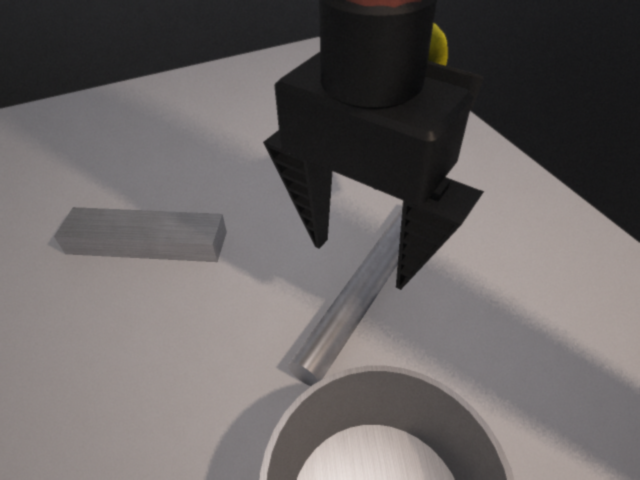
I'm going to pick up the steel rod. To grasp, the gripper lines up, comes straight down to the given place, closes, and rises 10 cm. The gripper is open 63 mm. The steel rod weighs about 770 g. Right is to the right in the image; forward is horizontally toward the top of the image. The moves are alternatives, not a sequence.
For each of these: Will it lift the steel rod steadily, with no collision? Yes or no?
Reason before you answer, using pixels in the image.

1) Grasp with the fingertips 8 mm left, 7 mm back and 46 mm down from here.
Open fingertips: (314, 289) and (382, 327)
Their height above the table: 12 mm
Way in: clear.
The fingers overlap it by 13 mm from their tips.
Width at the pads: 25 mm
Once gripped, the pads press on it head-on.
Weight: about 770 g
Center of mass: (369, 278), 34 mm horizontally from the middle of where it's gripped
That's more twist than the pads can resist.
Answer: No

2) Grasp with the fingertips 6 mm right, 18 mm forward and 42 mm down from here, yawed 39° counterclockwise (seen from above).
Open fingertips: (325, 282) and (403, 276)
Their height above the table: 17 mm
Way in: clear.
The fingers overlap it by 9 mm from their tips.
They meet a corner or a slope.
That's too steep for friction to hold.
Answer: No

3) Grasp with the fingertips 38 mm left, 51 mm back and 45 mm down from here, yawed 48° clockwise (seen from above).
Open fingertips: (304, 321) and (313, 401)
Their height above the table: 13 mm
Way in: a finger hits the pan at (325, 378).
Answer: No
